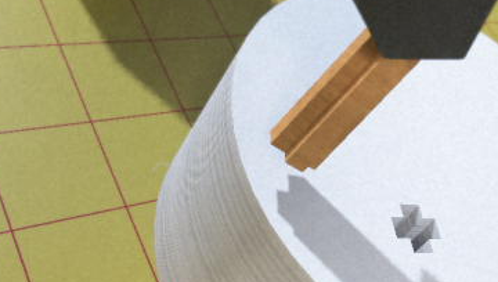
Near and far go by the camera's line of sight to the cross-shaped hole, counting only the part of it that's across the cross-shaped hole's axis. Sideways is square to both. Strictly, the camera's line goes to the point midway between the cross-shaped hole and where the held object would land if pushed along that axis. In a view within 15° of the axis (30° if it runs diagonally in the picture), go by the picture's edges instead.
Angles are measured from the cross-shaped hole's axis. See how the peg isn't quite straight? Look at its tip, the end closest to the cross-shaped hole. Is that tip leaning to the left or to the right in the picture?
Left
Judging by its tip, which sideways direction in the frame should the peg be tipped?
Right
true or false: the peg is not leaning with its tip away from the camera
true
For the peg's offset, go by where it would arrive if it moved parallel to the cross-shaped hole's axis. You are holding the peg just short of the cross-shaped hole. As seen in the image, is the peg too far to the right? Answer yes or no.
No
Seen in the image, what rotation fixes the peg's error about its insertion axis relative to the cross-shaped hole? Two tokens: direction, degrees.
anticlockwise 18
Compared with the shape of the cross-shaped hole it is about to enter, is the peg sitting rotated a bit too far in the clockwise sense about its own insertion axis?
Yes
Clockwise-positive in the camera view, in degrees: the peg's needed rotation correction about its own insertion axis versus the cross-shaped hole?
-18°
